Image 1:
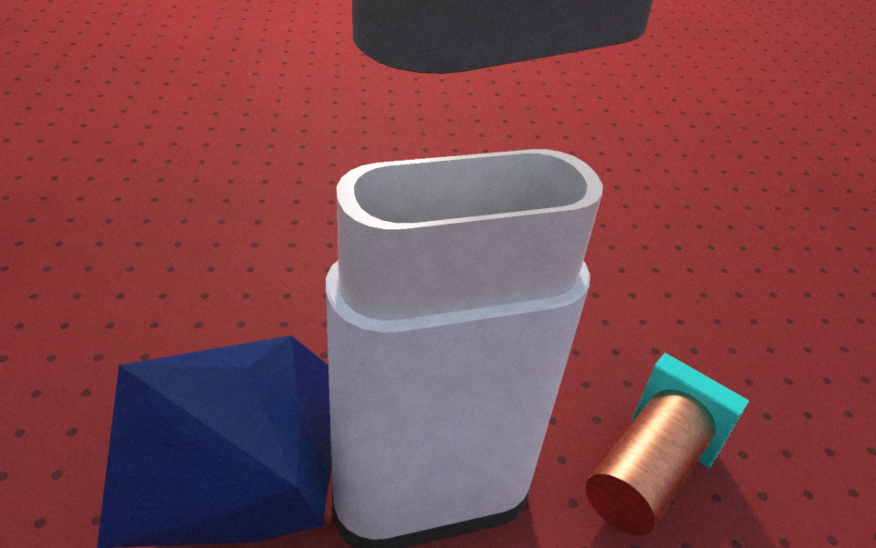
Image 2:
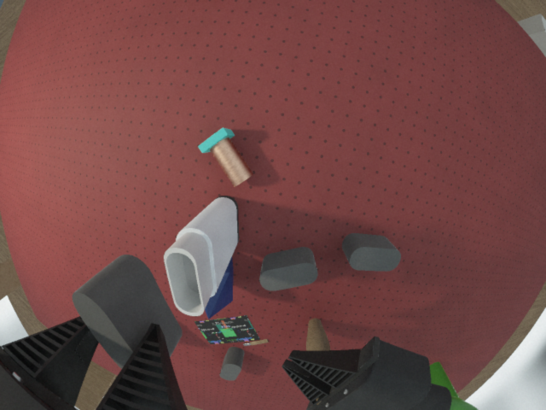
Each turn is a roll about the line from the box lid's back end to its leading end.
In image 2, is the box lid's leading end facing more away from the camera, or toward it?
away
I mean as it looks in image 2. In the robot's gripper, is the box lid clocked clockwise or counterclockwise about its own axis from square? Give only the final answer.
counterclockwise
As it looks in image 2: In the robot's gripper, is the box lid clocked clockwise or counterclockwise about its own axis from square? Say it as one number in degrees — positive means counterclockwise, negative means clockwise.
13
